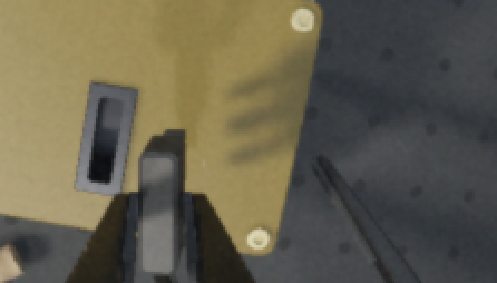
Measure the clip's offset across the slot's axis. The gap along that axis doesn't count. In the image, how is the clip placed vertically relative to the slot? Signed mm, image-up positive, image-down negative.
-2.7 mm
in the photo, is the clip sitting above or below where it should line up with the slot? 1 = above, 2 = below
2
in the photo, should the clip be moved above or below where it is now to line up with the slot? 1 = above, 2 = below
1
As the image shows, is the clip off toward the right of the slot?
Yes
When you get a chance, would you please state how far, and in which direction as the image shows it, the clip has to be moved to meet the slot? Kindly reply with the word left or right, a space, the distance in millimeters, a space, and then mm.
left 18.2 mm
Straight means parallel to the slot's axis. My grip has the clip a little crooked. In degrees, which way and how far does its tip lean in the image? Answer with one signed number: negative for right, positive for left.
-7°
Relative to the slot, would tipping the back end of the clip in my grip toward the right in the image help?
Yes
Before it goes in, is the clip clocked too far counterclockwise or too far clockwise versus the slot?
counterclockwise
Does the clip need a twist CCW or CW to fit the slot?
It needs a 10° twist CW.
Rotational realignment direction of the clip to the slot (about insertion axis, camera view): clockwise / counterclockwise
clockwise
